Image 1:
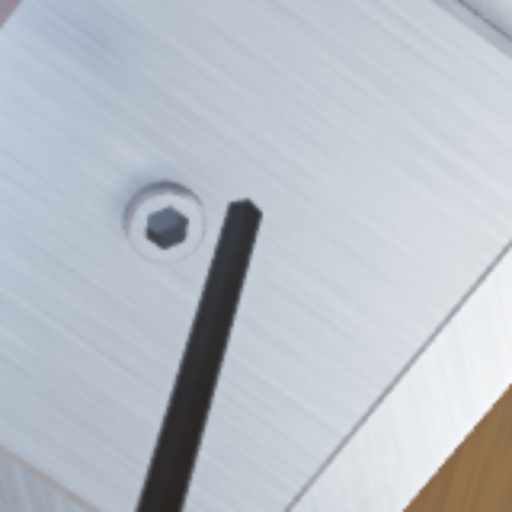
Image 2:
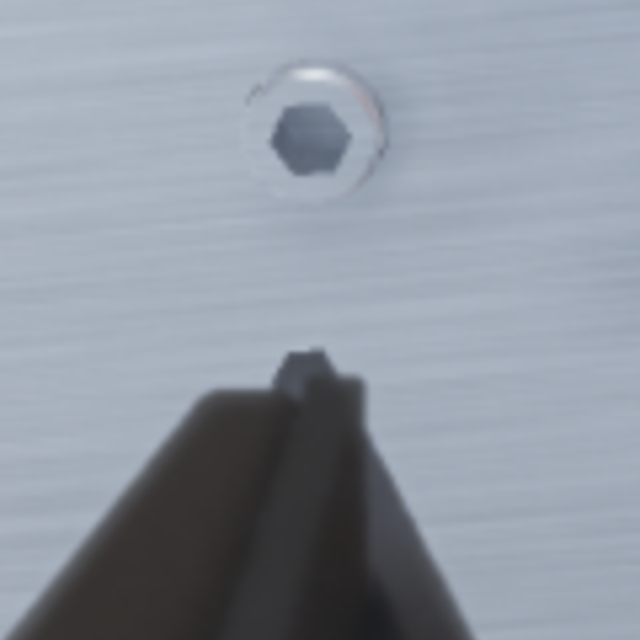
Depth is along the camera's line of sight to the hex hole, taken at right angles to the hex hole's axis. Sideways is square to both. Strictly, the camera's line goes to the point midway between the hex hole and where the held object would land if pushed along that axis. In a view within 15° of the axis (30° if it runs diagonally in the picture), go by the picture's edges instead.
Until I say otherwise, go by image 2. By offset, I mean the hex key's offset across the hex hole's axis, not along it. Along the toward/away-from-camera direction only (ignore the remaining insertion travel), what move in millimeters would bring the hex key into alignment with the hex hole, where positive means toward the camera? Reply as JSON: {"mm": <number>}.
{"mm": 6}
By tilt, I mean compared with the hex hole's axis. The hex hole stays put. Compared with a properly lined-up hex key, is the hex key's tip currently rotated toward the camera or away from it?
The tip is rotated 18° away from the camera.
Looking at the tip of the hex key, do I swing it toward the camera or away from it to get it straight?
Toward
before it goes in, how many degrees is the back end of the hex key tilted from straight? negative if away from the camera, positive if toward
+18°
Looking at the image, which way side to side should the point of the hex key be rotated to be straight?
Right
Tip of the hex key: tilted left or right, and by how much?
Left by 4°
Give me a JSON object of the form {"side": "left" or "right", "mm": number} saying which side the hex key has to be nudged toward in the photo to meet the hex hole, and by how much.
{"side": "left", "mm": 4}
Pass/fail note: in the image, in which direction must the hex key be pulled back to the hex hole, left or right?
Left
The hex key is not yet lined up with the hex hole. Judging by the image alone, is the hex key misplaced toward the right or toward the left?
Toward the right
